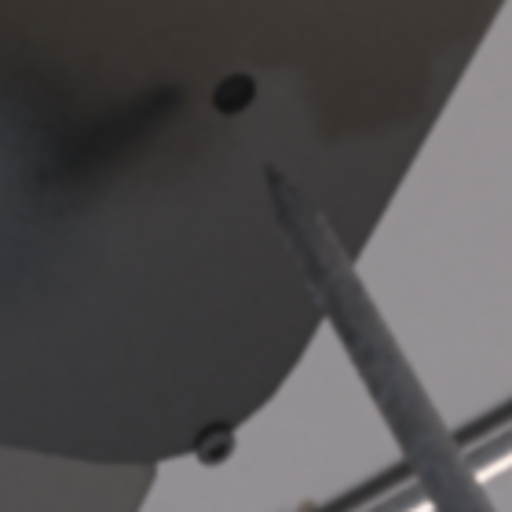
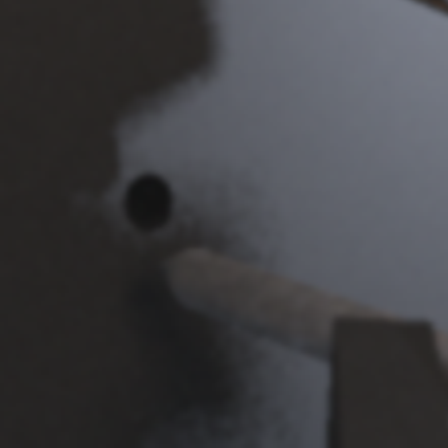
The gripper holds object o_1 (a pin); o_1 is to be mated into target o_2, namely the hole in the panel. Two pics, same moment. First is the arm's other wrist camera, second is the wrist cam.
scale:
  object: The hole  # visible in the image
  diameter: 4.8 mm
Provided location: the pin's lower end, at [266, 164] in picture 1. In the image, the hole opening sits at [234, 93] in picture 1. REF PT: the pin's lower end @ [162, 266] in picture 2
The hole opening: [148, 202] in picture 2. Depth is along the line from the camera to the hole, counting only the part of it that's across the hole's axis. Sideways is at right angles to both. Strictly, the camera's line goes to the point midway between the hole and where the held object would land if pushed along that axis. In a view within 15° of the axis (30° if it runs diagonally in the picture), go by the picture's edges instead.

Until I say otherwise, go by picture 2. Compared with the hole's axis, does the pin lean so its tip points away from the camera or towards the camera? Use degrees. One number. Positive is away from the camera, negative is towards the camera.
5

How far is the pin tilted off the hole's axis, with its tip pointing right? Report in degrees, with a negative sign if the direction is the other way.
-21

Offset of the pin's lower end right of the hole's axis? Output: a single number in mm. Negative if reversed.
-0.6

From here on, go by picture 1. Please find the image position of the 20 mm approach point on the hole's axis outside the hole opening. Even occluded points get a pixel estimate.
[316, 230]

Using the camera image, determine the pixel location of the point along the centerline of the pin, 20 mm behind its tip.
[381, 365]

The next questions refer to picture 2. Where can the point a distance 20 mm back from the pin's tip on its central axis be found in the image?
[272, 307]

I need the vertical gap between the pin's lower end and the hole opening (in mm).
11.0

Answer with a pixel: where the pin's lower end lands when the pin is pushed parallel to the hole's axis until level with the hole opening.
[146, 216]

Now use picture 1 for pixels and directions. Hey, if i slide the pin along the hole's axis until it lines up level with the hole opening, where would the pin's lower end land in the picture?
[224, 93]

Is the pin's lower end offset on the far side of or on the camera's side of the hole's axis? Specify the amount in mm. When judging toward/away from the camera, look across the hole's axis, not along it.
0.8 mm to the camera's side

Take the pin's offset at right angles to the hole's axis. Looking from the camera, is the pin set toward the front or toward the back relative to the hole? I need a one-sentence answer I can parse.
It is set toward the front.
